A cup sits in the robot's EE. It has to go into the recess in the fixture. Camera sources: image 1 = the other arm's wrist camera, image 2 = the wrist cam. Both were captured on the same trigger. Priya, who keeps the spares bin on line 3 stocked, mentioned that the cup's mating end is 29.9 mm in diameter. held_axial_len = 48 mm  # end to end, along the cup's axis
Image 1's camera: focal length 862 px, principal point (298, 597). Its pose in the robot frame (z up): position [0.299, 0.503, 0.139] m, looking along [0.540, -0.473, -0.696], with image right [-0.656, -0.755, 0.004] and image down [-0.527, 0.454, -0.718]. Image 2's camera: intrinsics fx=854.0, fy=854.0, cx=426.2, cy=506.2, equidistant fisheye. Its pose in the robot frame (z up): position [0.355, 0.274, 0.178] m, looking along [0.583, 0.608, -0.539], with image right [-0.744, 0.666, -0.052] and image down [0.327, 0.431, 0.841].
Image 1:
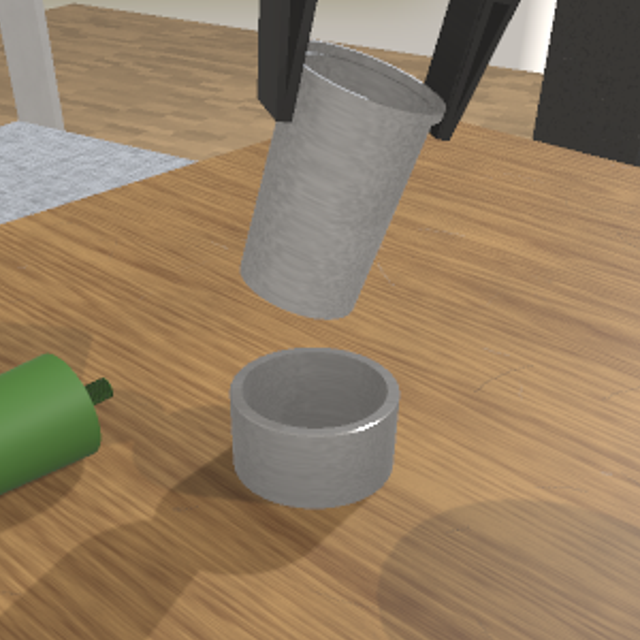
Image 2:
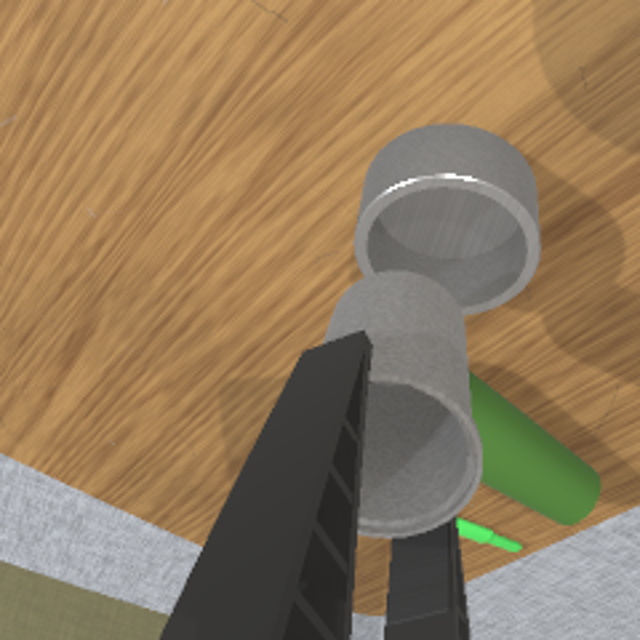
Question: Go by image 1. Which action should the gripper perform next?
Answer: Tilt the cup's back end 18 degrees left, pivoting on its tip. Move the cup 4.6 mm right and 10.0 mm to the near side. Then slide it straight in.
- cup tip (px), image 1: (297, 285)
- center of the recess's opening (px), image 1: (314, 387)
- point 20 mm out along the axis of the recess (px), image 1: (316, 314)
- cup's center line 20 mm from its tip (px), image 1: (324, 207)
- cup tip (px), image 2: (397, 331)
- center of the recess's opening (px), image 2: (446, 251)
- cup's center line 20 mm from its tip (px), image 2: (391, 378)
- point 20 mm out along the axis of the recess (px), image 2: (443, 310)
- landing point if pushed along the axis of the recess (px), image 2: (404, 264)
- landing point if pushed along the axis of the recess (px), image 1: (297, 368)
